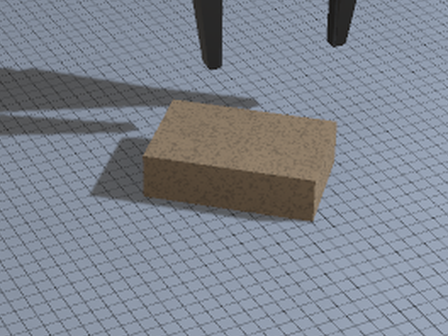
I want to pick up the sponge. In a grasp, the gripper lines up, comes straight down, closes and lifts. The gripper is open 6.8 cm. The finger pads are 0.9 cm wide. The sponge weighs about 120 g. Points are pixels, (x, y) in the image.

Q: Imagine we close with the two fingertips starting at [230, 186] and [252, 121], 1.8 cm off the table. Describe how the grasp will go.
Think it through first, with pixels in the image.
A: Way in: clear.
The fingers overlap it by 0.8 cm from their tips.
Width at the pads: 6.0 cm
Once gripped, the pads press on it head-on.
Weight: about 120 g
Center of mass: [240, 158], 0.1 cm horizontally from the middle of where it's gripped
The pads can hold that.
Answer: It's held firmly, and lifts cleanly.
